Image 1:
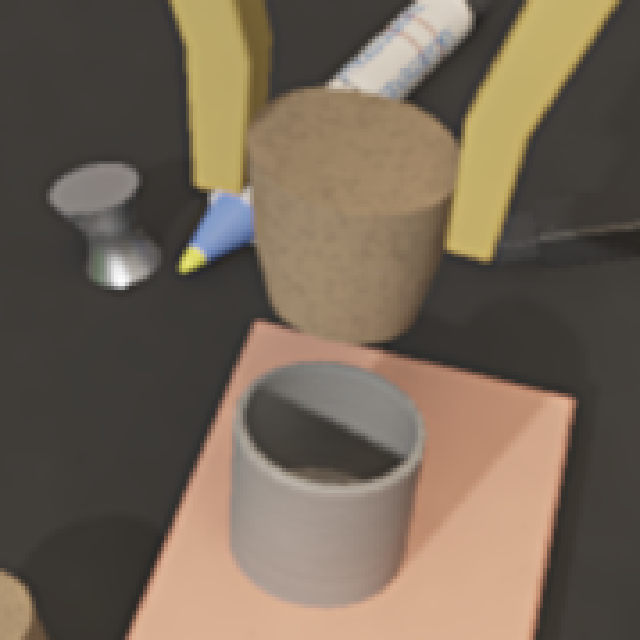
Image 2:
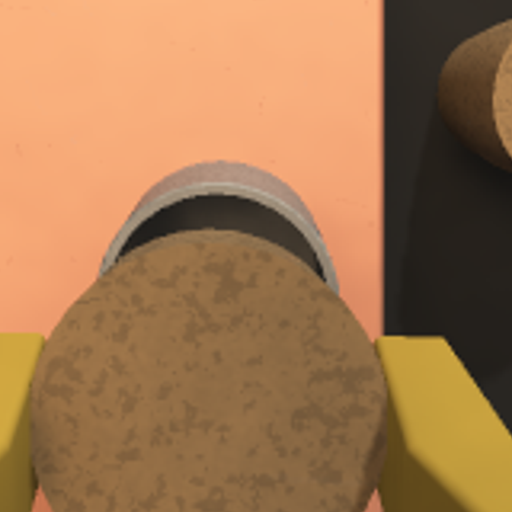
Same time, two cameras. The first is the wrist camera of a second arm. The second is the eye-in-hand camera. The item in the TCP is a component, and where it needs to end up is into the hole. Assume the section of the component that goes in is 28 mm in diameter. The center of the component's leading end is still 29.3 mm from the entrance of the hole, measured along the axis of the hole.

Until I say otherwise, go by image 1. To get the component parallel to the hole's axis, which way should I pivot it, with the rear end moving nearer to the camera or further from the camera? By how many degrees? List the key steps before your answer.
Leading end at (345, 294)
20 mm back along its center line: (353, 184)
If it were straight, that would be at (357, 185)
The difference has a component of 0.0 px nearer to the camera
At about 4.18 px/mm, that's 0.0 / 4.18 = 0.0 mm
Its rear end leans asin(0.0 / 20) = 0° that way
Answer: 0°

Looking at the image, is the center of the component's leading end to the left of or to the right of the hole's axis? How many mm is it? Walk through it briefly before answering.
Leading end at (345, 294), hole at (332, 423)
Gap along the axis ≈ 29.3 mm
Pushed straight in, it lands at (329, 432)
Its miss has a component of 1.4 px to the left
Scale that way ≈ 6.14 px/mm
Offset = 1.4 / 6.14 = 0.2 mm
Answer: Left, 0.2 mm

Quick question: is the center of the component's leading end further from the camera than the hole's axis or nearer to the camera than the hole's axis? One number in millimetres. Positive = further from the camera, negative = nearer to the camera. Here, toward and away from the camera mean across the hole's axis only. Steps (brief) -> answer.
Image 1: leading end at (345, 294), hole at (332, 423)
Image 2: leading end at (209, 344), hole at (216, 305)
Let g be the gap along the axis, d the offset away from image 1's camera, and s the offset to the right in image 1
s ≈ -0.2 mm
In image 1 it looks 19.6 mm out along the axis: 0.72 g + 0.69 d = 19.6
In image 2 it looks 4.1 mm out along the axis: 0.22 g + 0.95 d + 0.23 s = 4.1
Solving: g = 29.6 mm, d = -2.5 mm
Answer: -2.5
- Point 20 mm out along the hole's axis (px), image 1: (342, 332)
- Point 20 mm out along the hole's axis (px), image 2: (213, 343)
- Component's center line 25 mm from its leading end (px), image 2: (208, 418)
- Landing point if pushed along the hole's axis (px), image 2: (216, 287)
